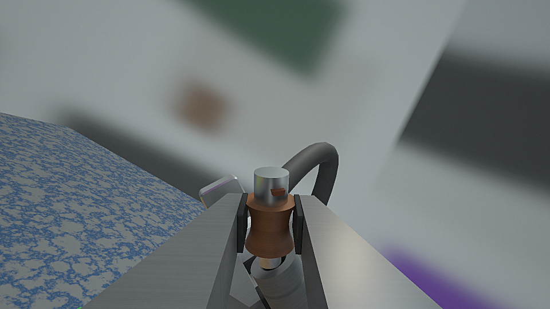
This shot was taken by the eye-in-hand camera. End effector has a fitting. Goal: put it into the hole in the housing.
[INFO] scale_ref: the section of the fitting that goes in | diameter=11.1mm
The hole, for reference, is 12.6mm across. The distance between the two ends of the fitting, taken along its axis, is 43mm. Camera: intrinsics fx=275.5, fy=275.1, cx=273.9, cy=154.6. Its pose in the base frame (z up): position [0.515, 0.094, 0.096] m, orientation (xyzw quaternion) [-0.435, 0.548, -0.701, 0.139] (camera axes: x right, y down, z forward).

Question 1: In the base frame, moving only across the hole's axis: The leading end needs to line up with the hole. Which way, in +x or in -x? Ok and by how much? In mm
+x, 4.5 mm

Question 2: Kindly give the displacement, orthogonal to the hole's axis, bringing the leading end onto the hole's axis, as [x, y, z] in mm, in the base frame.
[4.5, -3.0, 1.7]

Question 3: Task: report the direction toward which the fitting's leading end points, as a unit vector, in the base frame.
[-0.05, -0.50, -0.86]

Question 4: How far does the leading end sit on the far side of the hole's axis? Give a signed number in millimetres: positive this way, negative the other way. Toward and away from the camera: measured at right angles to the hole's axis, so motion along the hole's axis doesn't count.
-5.3

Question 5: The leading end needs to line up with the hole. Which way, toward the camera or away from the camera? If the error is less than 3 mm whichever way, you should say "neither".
Away

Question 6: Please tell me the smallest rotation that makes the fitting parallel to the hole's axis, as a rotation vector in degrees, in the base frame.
[-22, 13, -6]

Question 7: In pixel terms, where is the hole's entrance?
x=273, y=259

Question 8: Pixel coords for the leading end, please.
x=269, y=261

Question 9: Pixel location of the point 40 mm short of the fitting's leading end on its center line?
x=271, y=178

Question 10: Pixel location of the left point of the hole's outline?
x=261, y=266

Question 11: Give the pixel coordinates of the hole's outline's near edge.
x=276, y=266

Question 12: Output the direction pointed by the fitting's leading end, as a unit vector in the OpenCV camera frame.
[-0.03, 0.96, 0.26]

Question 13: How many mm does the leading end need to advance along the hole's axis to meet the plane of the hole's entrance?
3.9 mm
